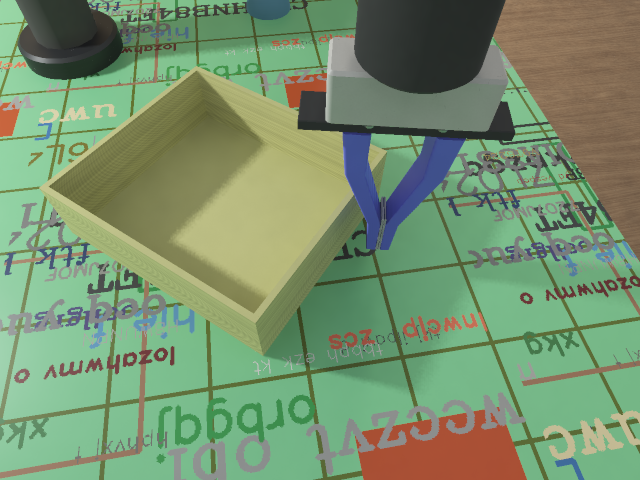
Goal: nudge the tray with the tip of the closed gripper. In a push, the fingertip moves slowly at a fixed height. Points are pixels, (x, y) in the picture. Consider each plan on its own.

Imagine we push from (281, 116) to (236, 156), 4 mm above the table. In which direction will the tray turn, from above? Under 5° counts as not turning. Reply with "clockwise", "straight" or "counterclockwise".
counterclockwise

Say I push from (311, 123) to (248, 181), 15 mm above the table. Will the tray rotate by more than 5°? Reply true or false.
false

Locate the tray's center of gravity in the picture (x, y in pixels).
(227, 200)
